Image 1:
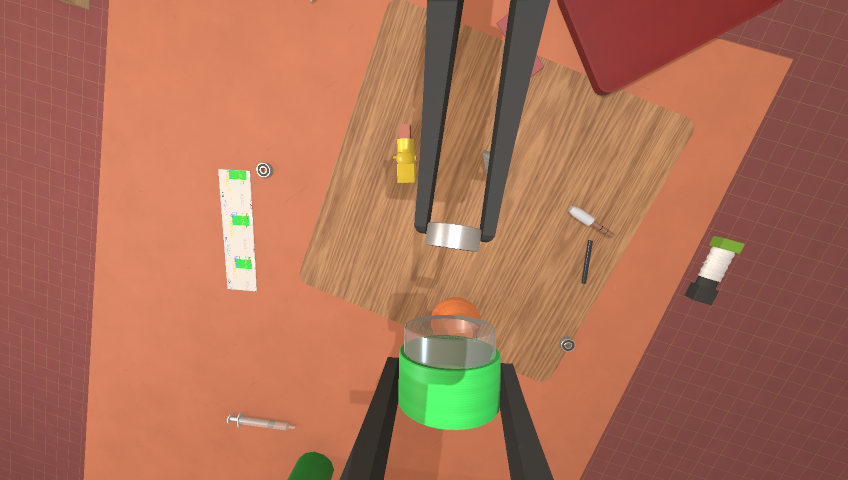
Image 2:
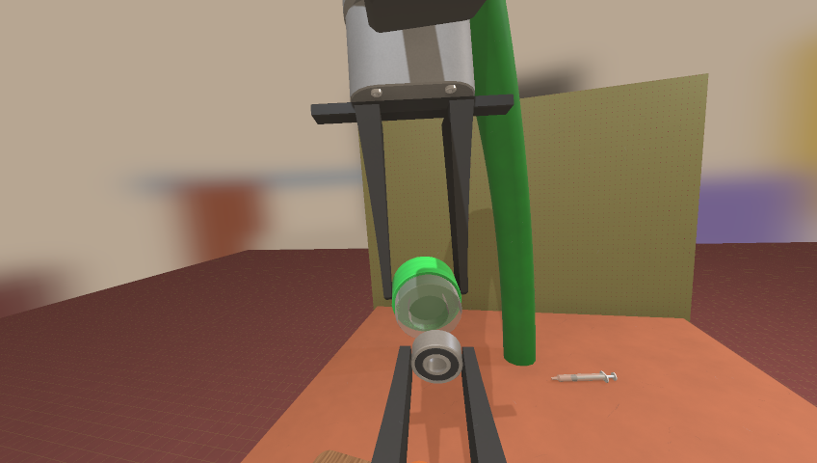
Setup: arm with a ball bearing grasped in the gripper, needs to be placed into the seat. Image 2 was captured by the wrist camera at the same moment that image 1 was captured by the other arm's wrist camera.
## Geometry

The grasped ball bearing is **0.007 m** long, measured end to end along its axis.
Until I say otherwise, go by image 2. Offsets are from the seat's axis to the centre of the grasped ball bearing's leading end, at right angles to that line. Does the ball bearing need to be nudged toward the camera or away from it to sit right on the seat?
Away from it
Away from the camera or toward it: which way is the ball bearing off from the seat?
toward
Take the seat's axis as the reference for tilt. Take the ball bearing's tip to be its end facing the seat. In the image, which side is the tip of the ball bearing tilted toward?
Right
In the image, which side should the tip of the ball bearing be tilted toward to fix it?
Left
